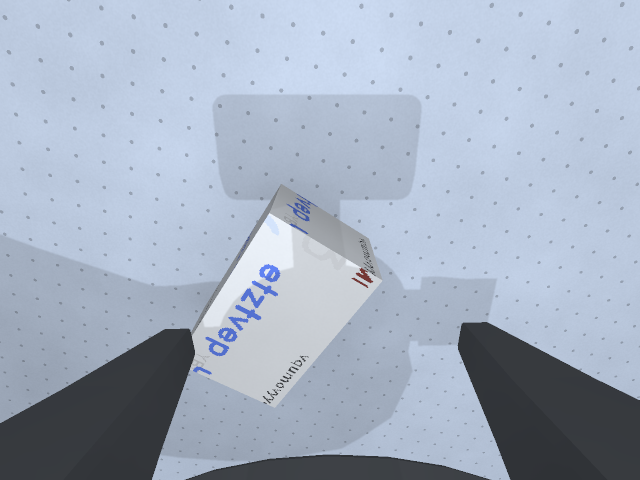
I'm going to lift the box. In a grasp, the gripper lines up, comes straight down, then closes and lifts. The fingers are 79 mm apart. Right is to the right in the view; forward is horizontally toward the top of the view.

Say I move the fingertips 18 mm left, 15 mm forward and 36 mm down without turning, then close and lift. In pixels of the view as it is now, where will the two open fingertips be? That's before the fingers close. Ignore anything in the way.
[170, 245] and [381, 240]

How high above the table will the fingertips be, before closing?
7 mm

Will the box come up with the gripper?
Yes

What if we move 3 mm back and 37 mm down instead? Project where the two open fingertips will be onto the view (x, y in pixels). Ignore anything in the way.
[225, 284] and [423, 280]

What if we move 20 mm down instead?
[212, 302] and [437, 297]
